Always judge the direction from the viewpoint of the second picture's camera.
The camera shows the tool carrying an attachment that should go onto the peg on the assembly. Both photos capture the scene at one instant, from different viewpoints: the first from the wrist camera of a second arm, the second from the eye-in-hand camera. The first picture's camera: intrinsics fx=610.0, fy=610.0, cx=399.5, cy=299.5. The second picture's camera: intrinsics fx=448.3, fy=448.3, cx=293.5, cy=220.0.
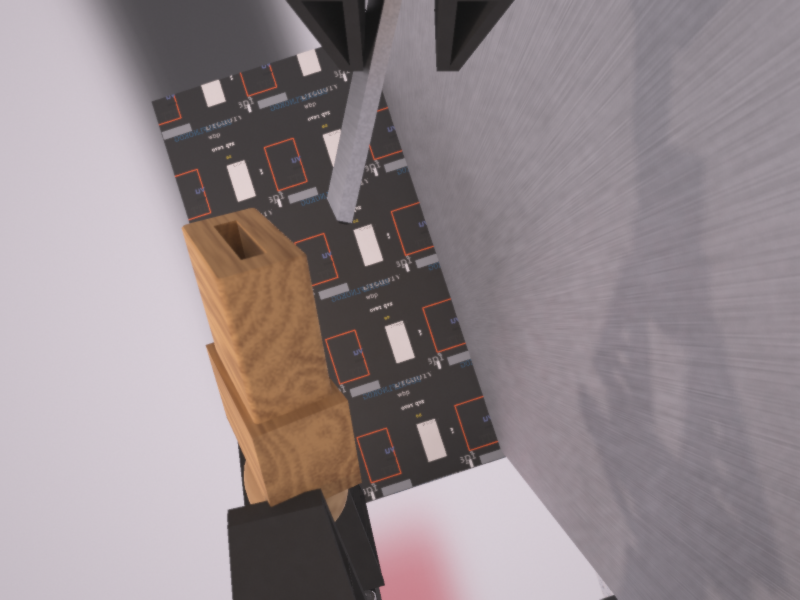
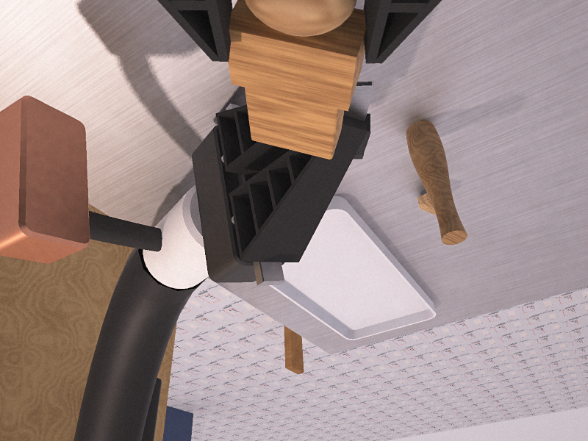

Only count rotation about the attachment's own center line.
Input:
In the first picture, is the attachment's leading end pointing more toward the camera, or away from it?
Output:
Toward

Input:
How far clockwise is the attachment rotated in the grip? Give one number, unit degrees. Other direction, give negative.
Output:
16

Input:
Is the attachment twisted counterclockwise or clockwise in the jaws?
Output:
Clockwise
